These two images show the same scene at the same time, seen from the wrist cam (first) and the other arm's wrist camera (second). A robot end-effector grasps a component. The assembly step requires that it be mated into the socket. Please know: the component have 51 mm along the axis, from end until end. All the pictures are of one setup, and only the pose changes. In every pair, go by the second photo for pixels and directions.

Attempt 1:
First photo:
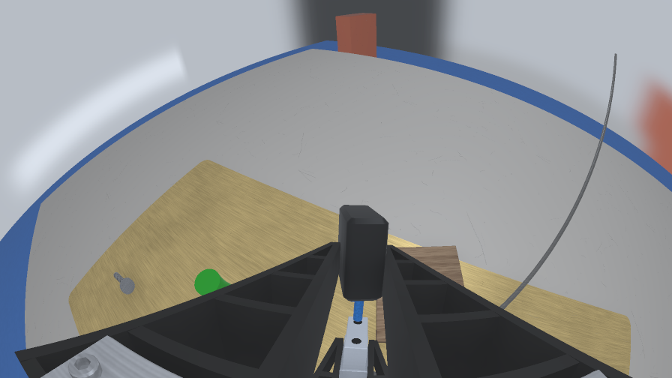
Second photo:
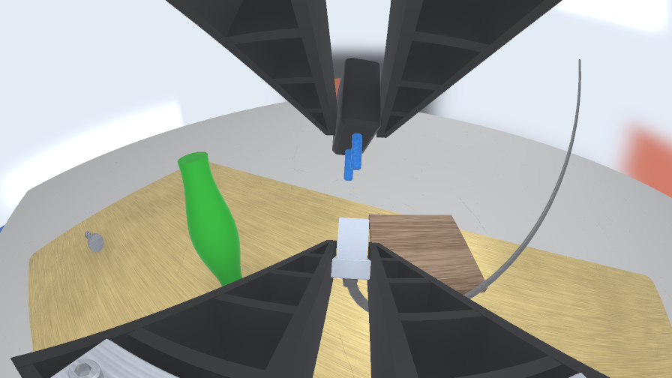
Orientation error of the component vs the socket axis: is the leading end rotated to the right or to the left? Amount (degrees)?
0°
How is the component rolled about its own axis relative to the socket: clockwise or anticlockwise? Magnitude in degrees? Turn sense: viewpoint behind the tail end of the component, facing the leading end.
anticlockwise, 10°
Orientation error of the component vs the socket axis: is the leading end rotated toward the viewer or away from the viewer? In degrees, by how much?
0°
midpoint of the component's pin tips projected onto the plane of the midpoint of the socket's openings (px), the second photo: (349, 219)
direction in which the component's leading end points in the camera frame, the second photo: [-0.07, 0.98, -0.21]

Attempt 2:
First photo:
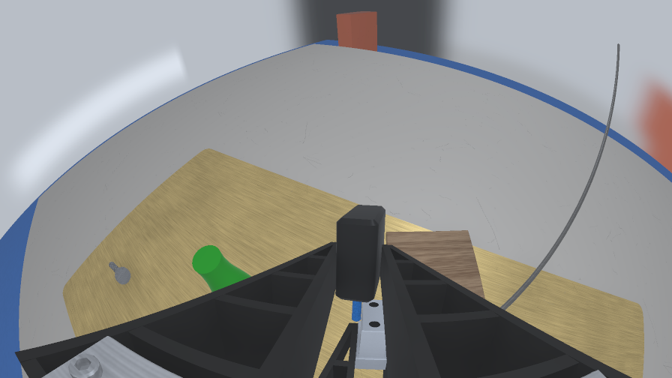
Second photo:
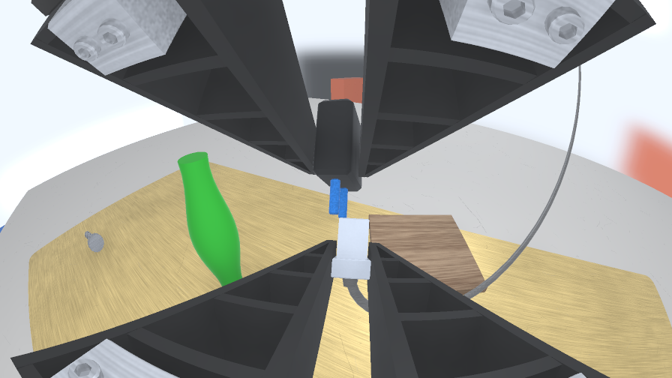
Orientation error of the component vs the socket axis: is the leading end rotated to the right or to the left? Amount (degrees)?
right, 1°
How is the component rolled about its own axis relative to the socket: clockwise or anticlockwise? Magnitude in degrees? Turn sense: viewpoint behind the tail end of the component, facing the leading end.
clockwise, 9°
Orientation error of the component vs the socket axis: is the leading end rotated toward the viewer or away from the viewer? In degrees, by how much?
away, 1°
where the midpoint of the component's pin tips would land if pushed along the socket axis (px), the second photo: (338, 220)
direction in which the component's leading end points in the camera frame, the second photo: [-0.05, 0.98, -0.19]

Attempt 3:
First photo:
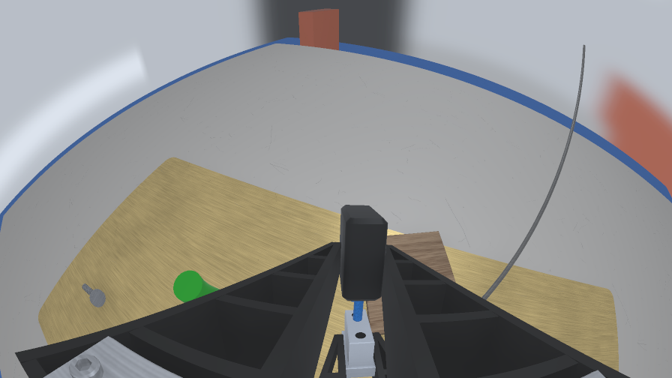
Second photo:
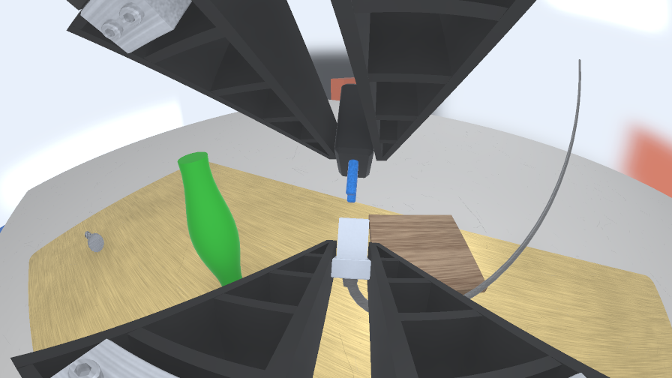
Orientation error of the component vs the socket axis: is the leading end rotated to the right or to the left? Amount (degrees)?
left, 2°
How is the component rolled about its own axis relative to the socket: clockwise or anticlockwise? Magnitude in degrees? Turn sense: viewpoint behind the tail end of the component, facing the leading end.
0°
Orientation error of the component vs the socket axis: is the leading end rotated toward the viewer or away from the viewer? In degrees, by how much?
0°
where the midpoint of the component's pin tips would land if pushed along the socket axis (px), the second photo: (349, 221)
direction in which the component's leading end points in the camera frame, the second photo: [-0.10, 0.97, -0.21]
